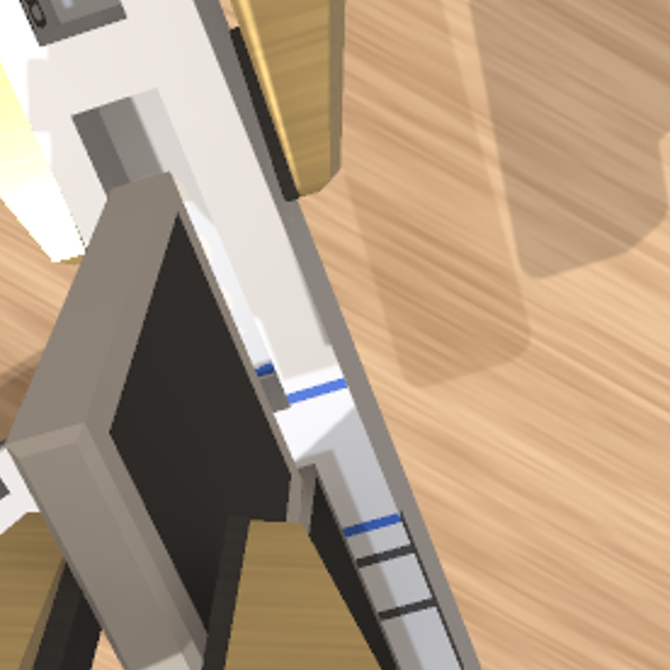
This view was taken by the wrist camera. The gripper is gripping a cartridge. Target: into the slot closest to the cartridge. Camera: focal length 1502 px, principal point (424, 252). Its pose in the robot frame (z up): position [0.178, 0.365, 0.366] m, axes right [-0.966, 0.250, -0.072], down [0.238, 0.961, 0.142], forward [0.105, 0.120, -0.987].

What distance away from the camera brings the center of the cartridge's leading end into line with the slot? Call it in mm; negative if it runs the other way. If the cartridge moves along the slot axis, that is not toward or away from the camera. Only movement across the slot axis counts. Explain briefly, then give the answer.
Leading end at (212, 338), slot at (185, 267)
Gap along the axis ≈ 26.9 mm
Pushed straight in, it lands at (236, 256)
Its miss has a component of 26.3 px closer to the camera
Scale that way ≈ 6.11 px/mm
Offset = 26.3 / 6.11 = 4.3 mm
Answer: 4.3
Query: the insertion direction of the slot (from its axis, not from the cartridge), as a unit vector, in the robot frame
[0.00, -0.27, -0.96]
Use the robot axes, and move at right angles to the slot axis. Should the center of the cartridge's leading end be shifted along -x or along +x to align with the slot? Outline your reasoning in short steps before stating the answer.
Move right ≈ -6.6 mm, along [-0.82, 0.55, -0.15]
Move farther from the camera ≈ 4.3 mm, along [0.57, 0.79, -0.22]
x: -6.6 × -0.82 + 4.3 × 0.57 = 7.9 mm
Answer: +x
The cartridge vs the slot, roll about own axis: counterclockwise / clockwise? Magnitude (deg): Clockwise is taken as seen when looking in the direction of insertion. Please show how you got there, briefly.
Across its leading end, its midline runs from (192, 343) to (232, 332)
Matched to the slot, that would run from (193, 344) to (232, 332)
So it's rolled about 1° clockwise
Answer: 1 degree clockwise
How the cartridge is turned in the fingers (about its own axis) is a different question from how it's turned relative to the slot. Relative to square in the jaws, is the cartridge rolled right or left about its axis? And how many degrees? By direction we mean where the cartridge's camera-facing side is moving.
21 degrees left
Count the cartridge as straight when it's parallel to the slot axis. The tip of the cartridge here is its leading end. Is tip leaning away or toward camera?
toward
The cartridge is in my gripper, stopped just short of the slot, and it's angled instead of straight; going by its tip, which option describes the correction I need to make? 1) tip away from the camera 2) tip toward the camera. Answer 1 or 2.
1
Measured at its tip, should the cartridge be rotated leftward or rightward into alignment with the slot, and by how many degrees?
Rightward, 2°
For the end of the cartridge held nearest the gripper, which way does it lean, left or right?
right
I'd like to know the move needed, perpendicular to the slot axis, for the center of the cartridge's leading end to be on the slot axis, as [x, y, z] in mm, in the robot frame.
[7.9, -0.3, 0.1]
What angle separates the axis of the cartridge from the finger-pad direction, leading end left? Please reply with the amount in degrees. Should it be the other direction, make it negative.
0
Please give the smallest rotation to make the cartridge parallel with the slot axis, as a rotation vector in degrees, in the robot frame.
[3, 0, 0]
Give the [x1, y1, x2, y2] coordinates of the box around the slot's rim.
[70, 87, 291, 431]
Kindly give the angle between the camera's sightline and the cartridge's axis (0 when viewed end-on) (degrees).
31
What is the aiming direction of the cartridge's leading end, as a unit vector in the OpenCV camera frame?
[-0.02, -0.45, 0.89]
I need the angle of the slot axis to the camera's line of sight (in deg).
25
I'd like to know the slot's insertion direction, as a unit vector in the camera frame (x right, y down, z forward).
[0.00, -0.39, 0.92]
